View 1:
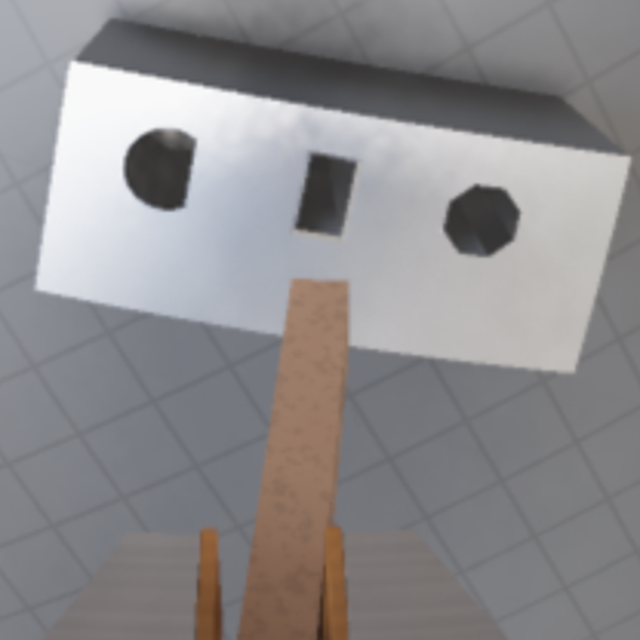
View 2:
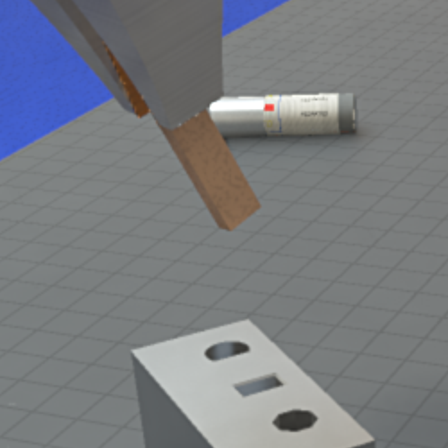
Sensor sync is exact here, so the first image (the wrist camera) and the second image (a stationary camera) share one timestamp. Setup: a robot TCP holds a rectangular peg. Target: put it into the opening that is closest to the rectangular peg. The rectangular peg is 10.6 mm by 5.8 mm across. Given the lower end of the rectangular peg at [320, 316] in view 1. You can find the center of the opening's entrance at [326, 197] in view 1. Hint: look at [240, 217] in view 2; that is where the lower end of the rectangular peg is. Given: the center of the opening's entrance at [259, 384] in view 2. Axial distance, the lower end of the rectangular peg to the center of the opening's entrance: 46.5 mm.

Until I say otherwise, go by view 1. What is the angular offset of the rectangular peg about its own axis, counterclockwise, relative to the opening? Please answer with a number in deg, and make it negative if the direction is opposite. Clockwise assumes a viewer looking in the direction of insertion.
11.2
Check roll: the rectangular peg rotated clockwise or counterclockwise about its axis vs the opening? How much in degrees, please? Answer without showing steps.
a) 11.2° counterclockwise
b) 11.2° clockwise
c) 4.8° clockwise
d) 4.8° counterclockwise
a
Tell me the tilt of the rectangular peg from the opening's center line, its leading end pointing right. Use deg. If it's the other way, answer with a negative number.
9.4
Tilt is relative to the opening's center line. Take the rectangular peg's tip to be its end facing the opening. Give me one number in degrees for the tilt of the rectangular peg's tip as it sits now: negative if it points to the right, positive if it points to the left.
-9.4°
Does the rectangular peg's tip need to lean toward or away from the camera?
It needs to lean away from the camera.
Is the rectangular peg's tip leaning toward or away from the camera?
It's leaning toward the camera.
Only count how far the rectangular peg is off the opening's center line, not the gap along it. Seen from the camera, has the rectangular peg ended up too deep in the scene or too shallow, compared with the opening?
Too shallow
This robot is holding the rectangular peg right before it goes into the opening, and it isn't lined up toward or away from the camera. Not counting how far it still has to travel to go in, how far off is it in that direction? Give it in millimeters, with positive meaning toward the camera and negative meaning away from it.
+1.8 mm
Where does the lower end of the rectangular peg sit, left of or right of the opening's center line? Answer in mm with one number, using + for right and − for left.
-2.7
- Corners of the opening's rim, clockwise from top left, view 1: [310, 155], [358, 163], [341, 238], [294, 231]
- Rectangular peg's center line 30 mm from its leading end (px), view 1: [293, 552]
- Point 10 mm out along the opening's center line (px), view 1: [330, 219]
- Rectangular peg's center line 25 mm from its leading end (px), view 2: [193, 136]
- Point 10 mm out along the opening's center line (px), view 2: [256, 350]
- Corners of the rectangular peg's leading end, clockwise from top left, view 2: [218, 227], [249, 203], [261, 206], [230, 231]
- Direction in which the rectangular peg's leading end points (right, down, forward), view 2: [0.37, 0.76, 0.53]
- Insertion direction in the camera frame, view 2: [0.03, 0.90, 0.43]
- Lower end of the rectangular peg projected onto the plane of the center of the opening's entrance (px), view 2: [258, 378]
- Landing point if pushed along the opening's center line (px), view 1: [305, 188]
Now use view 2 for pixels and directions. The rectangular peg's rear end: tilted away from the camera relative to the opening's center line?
No
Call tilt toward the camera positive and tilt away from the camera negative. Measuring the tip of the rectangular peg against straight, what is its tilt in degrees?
-5.2°
